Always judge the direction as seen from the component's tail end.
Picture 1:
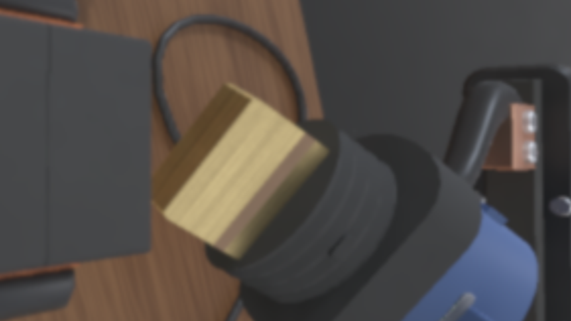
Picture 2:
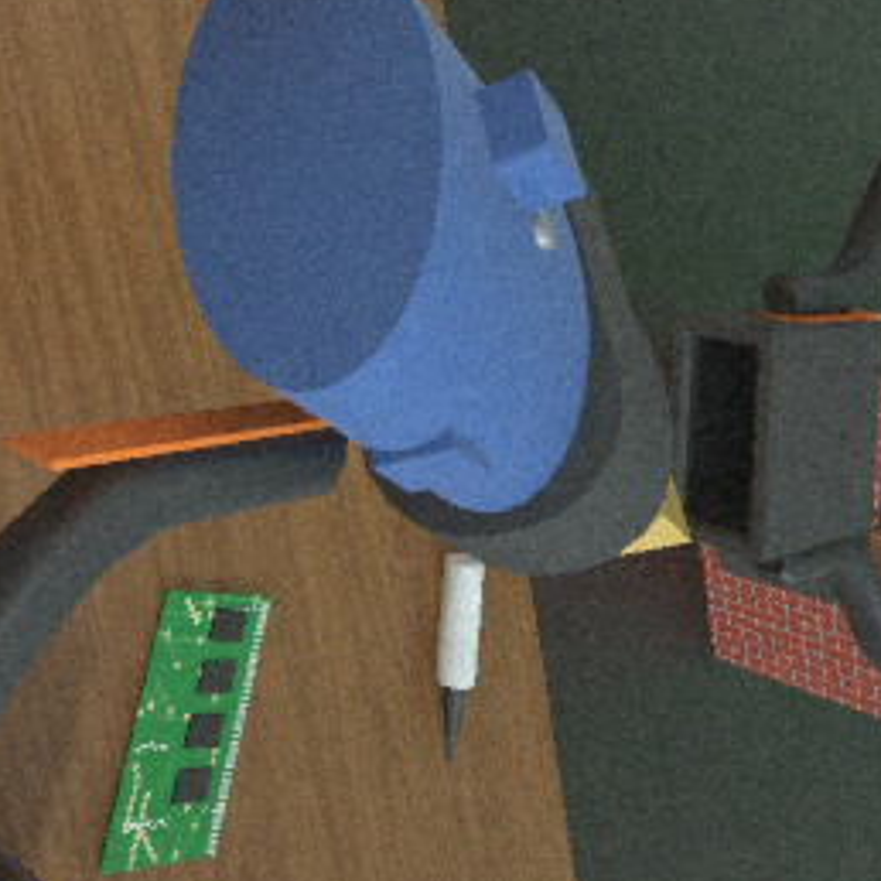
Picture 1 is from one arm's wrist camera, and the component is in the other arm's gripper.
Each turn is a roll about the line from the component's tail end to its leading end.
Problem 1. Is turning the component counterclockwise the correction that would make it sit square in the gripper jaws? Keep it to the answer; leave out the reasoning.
No

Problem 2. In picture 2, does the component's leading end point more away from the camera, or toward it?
Away

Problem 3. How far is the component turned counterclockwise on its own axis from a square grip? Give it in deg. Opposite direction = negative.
26
